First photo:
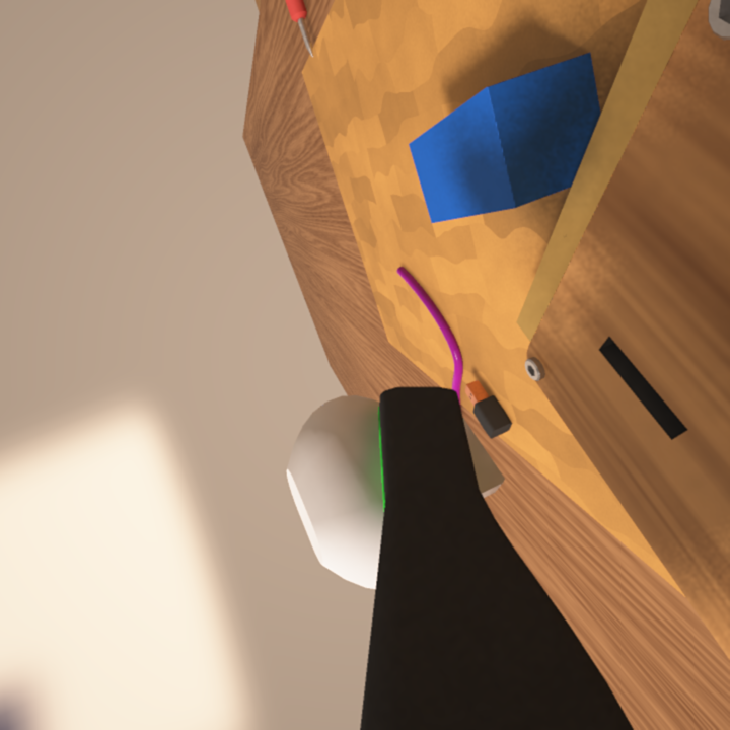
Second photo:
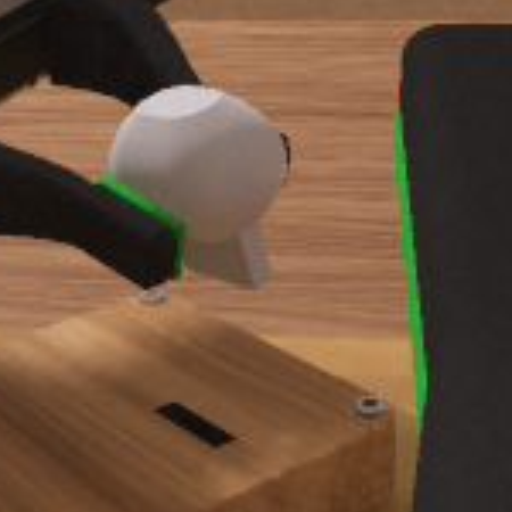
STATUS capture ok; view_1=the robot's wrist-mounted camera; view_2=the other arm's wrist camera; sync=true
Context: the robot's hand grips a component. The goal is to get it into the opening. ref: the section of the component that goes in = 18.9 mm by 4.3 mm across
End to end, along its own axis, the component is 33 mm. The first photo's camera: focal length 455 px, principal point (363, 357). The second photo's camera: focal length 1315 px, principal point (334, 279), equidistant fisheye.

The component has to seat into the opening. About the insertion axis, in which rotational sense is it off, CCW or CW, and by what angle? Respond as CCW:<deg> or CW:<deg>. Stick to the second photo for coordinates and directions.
CCW:4
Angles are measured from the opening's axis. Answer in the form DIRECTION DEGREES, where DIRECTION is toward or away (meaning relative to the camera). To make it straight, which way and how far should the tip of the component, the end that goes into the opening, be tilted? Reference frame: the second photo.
toward 5
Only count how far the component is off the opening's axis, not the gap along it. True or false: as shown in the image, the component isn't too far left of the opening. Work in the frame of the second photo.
True
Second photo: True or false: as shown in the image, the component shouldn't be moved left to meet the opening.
False
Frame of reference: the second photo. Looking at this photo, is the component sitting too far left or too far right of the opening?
It's sitting too far right.
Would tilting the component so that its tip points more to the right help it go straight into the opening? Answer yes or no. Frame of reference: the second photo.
no
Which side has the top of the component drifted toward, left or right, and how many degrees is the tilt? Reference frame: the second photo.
Left, 11°
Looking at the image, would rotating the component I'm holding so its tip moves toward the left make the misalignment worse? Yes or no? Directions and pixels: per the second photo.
No
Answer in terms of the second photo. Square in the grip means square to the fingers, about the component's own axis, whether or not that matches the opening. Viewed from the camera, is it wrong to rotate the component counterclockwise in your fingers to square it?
No
